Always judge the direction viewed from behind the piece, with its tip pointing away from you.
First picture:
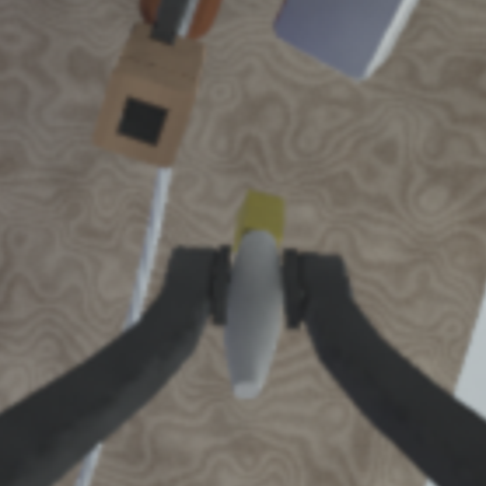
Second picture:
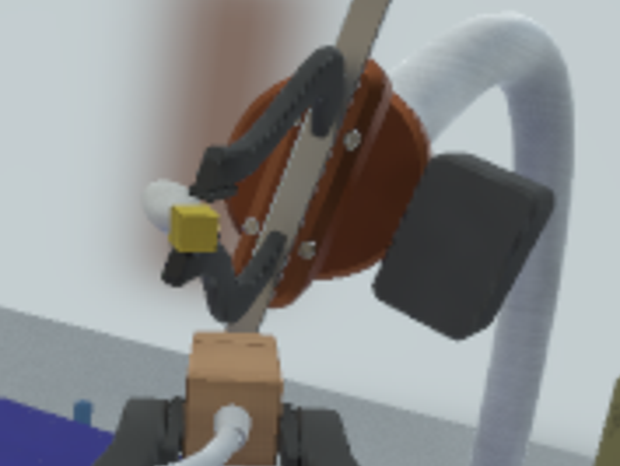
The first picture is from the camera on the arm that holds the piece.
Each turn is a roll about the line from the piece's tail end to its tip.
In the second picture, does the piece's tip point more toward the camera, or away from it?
Toward
